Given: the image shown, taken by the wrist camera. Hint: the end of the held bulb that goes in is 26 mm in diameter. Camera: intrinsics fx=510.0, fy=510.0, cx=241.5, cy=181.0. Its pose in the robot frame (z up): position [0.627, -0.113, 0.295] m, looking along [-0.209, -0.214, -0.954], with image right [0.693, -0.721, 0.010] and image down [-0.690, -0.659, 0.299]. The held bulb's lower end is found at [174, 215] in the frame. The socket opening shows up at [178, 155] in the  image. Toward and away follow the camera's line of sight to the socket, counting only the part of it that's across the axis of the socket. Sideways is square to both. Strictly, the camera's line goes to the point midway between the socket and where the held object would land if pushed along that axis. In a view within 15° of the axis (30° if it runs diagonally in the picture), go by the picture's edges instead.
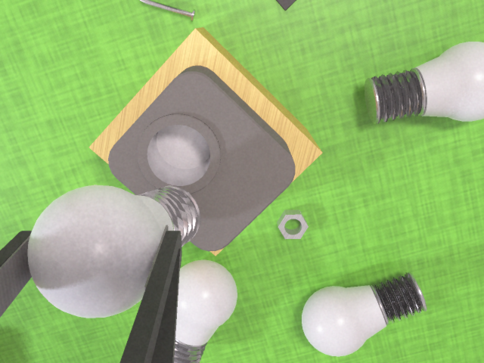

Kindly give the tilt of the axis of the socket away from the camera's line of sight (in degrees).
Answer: 16°

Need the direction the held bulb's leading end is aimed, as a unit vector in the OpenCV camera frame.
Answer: [0.33, -0.15, 0.93]

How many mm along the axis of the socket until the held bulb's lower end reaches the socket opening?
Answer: 7.7 mm

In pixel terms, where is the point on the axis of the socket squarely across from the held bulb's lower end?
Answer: [176, 160]

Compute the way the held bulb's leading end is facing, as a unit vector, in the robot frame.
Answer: [0.14, -0.34, -0.93]

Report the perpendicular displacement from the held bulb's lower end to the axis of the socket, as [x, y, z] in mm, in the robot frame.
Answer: [18.4, 14.9, 0.0]

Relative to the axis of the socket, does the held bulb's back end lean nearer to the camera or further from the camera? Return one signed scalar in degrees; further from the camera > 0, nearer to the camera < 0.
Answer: 0

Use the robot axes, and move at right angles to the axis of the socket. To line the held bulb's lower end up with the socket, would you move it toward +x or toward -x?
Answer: +x

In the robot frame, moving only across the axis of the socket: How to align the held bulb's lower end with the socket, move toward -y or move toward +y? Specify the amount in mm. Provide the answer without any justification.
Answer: +y, 14.9 mm

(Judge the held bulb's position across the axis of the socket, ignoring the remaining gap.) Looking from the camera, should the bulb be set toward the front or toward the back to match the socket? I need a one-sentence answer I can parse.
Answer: It should be set toward the front.

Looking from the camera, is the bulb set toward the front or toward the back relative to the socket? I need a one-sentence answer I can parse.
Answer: It is set toward the back.
